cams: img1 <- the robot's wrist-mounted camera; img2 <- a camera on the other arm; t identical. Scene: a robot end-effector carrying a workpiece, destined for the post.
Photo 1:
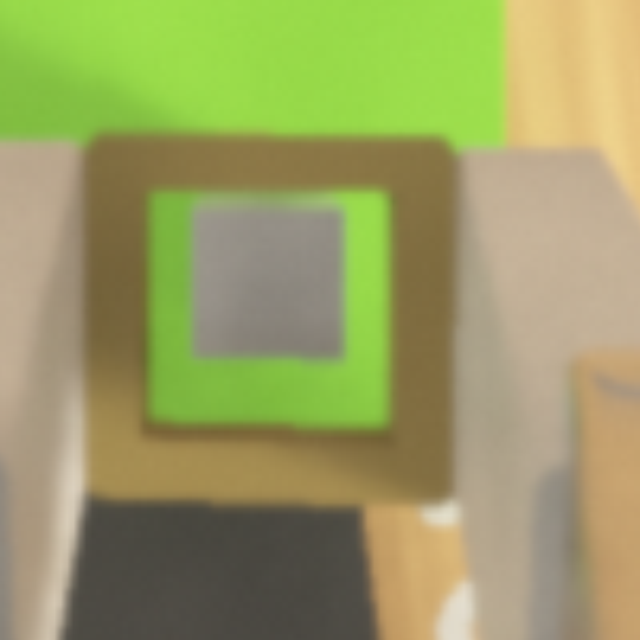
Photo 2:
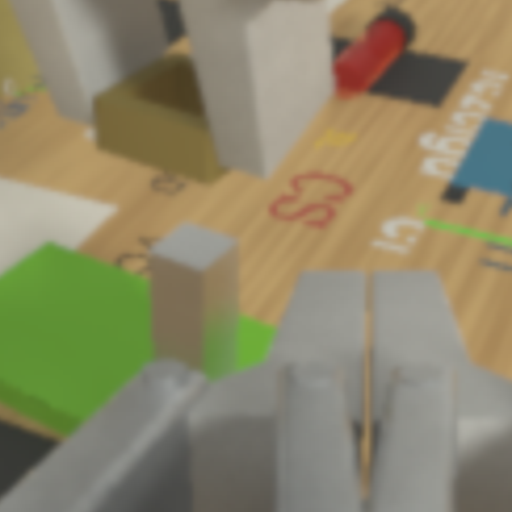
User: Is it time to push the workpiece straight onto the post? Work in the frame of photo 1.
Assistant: Yes. It's lined up and straight, so slide it straight on.
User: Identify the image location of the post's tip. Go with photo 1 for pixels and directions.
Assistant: (268, 283)
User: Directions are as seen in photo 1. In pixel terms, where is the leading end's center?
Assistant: (267, 305)
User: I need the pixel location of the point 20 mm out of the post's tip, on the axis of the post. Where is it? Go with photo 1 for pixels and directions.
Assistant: (268, 302)
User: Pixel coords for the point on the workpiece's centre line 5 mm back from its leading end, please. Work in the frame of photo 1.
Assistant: (267, 311)
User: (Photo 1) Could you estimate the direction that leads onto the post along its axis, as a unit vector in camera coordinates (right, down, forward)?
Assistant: [0.15, 0.03, 0.99]
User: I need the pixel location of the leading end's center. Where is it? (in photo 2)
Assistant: (191, 139)
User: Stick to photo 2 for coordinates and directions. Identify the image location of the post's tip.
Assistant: (193, 245)
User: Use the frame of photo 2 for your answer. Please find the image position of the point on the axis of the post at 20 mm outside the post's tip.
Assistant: (192, 148)
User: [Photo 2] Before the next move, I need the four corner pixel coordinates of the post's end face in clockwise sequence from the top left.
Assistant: (147, 250), (185, 221), (239, 240), (202, 270)
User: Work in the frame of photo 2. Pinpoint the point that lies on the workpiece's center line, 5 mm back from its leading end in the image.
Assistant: (191, 113)
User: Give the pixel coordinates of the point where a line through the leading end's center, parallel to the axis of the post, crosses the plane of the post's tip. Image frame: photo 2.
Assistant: (193, 245)
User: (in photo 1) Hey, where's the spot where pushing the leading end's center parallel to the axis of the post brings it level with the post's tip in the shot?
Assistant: (267, 284)
